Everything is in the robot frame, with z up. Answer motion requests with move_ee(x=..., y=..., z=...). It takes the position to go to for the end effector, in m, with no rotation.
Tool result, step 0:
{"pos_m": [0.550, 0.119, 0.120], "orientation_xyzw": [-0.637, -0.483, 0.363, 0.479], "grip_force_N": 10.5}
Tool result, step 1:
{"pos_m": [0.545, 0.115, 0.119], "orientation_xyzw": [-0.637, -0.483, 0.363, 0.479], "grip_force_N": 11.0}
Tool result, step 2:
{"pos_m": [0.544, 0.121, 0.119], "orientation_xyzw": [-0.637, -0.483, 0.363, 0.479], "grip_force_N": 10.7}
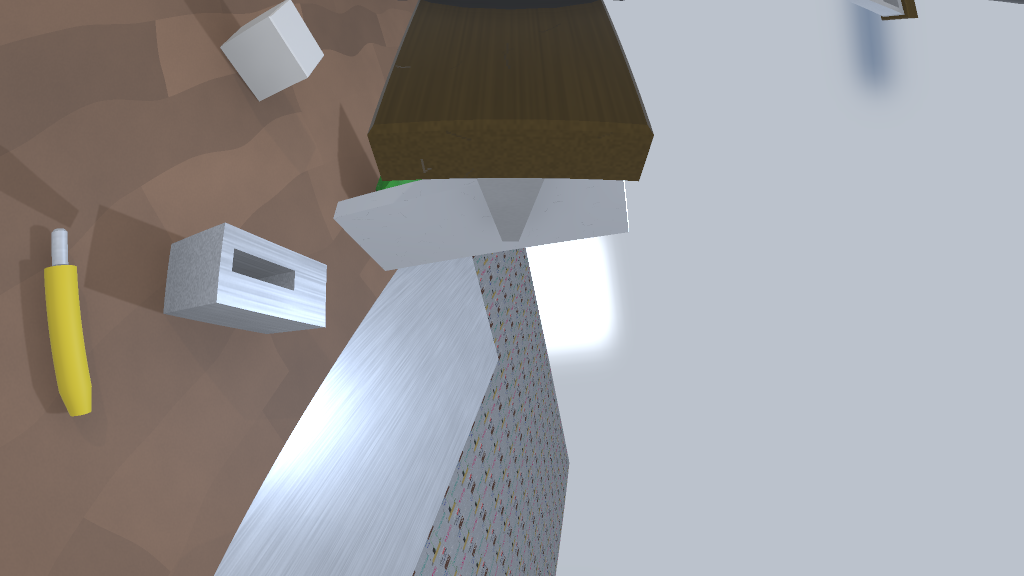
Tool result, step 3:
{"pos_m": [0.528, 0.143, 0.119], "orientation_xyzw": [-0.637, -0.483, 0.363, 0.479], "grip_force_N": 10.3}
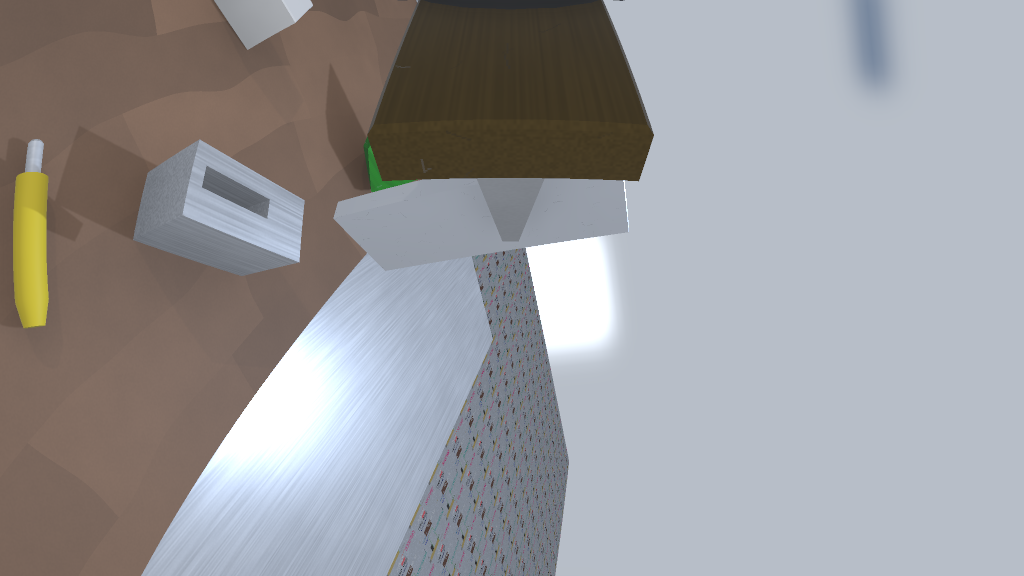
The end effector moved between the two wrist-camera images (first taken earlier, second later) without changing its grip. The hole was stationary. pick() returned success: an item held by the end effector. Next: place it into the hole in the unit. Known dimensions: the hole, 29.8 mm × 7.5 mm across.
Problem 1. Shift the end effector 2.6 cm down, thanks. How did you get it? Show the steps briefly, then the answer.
Now at [0.528, 0.143, 0.119]
Move by [0.000, 0.000, -0.026]
x: 0.528 + 0.000 = 0.528
y: 0.143 + 0.000 = 0.143
z: 0.119 - 0.026 = 0.093
=> move_ee(x=0.528, y=0.143, z=0.093)

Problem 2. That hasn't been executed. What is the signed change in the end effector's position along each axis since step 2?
[-0.016, 0.022, 0.000]
